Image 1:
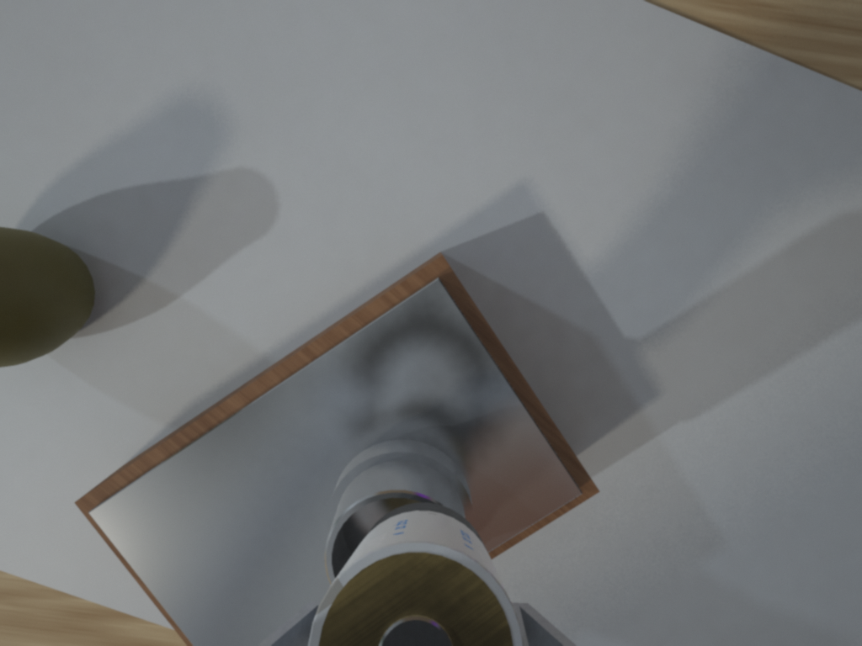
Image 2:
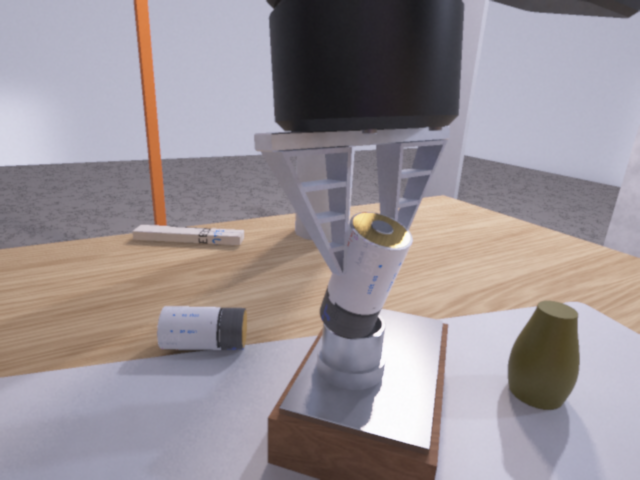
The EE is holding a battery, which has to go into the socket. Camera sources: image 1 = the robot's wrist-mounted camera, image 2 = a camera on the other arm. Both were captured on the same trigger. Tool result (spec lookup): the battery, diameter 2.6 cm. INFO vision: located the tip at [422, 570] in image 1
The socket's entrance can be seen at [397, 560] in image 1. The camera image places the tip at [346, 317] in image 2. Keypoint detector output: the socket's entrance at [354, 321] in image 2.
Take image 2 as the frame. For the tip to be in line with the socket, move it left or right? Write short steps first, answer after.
Tip at [346, 317], socket at [354, 321]
Gap along the axis ≈ 4.0 mm
Pushed straight in, it lands at [345, 324]
Its miss has a component of 8.1 px left
Scale that way ≈ 2.14 px/mm
Offset = 8.1 / 2.14 = 3.8 mm
Final answer: right
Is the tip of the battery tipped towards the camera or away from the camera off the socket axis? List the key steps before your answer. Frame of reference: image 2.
If it were straight, the battery would be seen about 60° from end-on
It's seen about 48° from end-on
Its back end leans 60 - 48 = 12° towards the camera, so its tip points away from the camera
Final answer: away
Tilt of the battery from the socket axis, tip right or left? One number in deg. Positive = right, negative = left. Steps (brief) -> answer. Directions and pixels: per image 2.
Tip at [346, 317]
50 mm back along its center line: [381, 229]
If it were straight, that would be at [354, 213]
The difference has a component of 27.7 px right
At about 2.46 px/mm, that's 27.7 / 2.46 = 11.3 mm
Its back end leans asin(11.3 / 50) = 13° that way, so its tip points left
Final answer: -13
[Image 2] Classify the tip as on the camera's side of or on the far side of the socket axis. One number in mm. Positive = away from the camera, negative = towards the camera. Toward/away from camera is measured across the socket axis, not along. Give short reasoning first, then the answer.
Image 2: tip at [346, 317], socket at [354, 321]
Image 1: tip at [422, 570], socket at [397, 560]
Let g be the gap along the axis, d the offset away from image 2's camera, and s the offset to the right in image 2
s ≈ -3.8 mm
In image 2 it looks 1.6 mm out along the axis: 0.86 g + 0.51 d + 0.01 s = 1.6
In image 1 it looks 5.2 mm across the axis (right is positive): -0.63 d - 0.78 s = 5.2
Solving: g = 4.0 mm, d = -3.5 mm
Final answer: -3.5
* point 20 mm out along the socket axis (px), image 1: [391, 618]
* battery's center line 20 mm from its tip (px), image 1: [420, 594]
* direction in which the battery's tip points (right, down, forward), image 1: [0.00, 0.18, 0.98]
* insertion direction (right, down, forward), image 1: [-0.01, -0.14, 0.99]
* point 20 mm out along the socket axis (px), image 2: [357, 283]
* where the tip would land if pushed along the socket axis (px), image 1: [422, 560]
